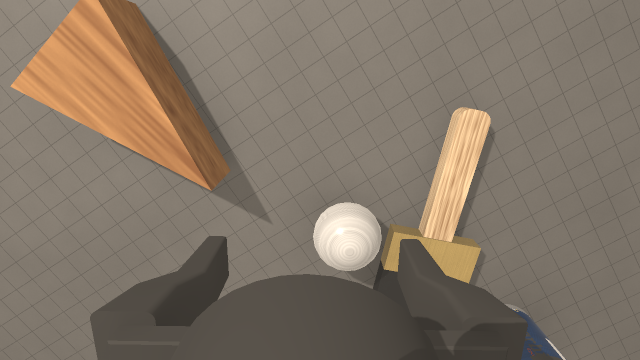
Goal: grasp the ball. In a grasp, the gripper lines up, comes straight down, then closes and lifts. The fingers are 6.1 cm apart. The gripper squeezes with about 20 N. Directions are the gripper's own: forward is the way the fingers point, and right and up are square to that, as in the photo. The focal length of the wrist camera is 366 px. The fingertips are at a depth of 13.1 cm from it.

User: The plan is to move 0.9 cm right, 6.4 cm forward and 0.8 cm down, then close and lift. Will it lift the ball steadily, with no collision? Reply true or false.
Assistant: false
